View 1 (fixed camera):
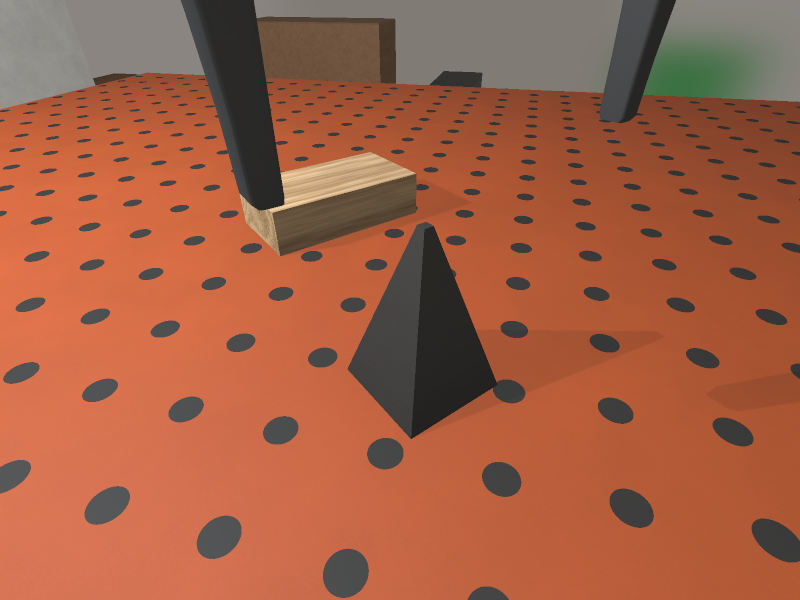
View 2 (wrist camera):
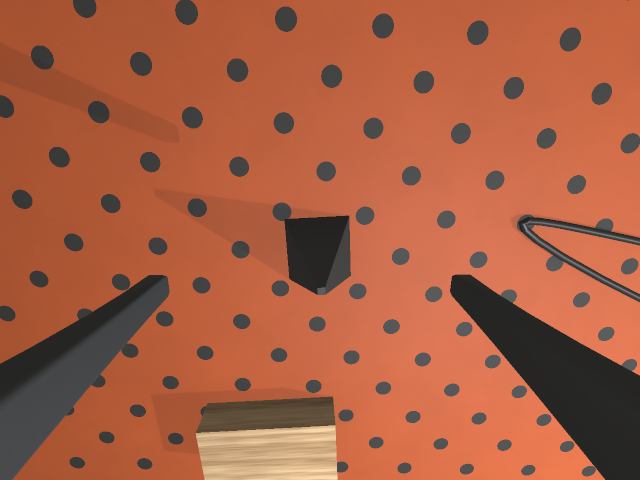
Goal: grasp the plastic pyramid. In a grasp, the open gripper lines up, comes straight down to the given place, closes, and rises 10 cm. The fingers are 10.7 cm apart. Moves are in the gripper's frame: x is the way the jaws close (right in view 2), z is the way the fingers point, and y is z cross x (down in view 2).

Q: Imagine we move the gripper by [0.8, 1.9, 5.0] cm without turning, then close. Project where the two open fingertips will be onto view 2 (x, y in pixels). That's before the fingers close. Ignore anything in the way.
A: [227, 279] and [423, 278]

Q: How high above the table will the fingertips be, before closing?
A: 4.2 cm

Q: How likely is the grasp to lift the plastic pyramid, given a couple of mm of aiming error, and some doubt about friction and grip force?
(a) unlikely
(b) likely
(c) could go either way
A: b

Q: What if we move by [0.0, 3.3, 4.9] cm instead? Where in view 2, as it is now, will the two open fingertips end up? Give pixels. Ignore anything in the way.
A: [214, 303] and [407, 302]
